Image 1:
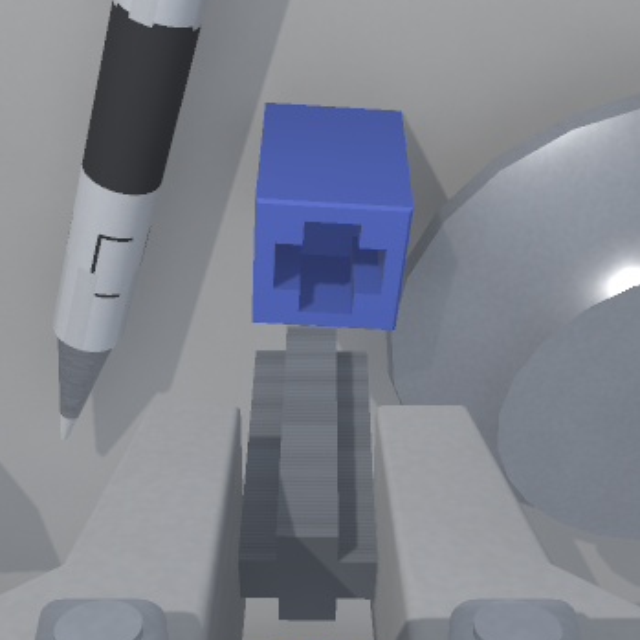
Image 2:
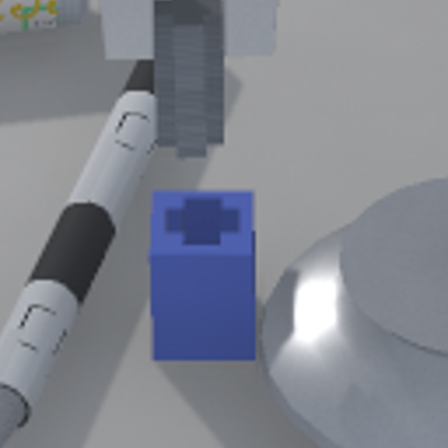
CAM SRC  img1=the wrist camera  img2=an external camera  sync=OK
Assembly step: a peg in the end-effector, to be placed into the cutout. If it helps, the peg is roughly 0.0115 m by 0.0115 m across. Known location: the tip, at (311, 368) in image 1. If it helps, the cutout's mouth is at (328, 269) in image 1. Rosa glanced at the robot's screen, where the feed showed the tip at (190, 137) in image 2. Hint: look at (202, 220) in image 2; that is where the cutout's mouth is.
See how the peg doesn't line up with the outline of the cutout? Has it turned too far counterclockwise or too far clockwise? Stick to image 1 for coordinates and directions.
counterclockwise
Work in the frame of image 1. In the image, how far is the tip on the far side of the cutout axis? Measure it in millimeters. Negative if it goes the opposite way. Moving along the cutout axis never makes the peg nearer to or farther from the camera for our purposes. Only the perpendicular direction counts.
0
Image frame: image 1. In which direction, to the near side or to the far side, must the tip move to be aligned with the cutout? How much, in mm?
0 mm
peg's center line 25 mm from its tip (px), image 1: (307, 559)
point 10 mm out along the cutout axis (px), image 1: (328, 321)
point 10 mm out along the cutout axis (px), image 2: (201, 175)
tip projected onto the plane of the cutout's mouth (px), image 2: (192, 220)
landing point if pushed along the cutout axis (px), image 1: (313, 269)
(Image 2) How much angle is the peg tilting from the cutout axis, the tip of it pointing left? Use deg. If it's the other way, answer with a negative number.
0
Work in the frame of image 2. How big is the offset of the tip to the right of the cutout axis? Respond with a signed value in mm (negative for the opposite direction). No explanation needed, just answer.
-2
